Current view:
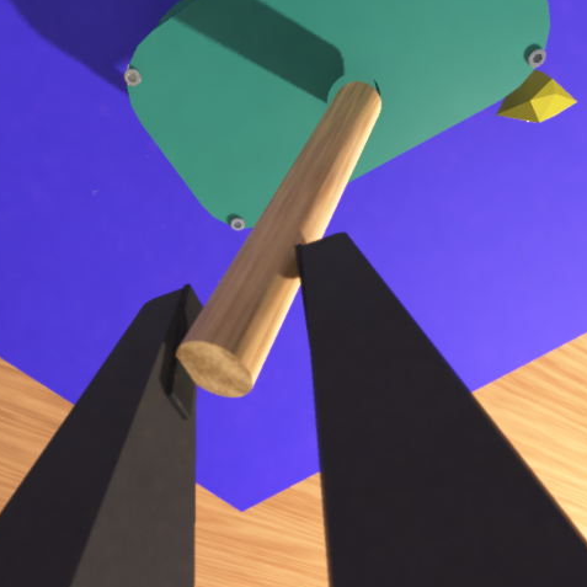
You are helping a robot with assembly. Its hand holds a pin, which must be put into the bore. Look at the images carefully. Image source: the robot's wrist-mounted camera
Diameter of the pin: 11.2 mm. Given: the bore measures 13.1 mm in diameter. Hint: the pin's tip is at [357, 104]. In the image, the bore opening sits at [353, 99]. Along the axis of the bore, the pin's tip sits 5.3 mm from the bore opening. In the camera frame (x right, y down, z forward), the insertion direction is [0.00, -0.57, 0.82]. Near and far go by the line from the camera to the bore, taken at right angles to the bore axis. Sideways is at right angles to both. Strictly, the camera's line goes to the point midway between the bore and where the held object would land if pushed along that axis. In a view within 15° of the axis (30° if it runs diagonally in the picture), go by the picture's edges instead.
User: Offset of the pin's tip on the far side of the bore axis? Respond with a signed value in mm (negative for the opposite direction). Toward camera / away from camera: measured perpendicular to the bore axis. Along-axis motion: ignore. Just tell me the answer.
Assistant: -0.3
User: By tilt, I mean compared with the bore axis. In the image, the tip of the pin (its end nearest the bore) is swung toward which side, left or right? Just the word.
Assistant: right
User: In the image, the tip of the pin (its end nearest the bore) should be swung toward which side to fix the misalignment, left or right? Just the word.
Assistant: left
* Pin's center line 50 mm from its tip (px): [292, 225]
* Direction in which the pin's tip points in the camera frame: [0.37, -0.65, 0.67]
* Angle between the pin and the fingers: 24°
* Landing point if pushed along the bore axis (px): [353, 98]
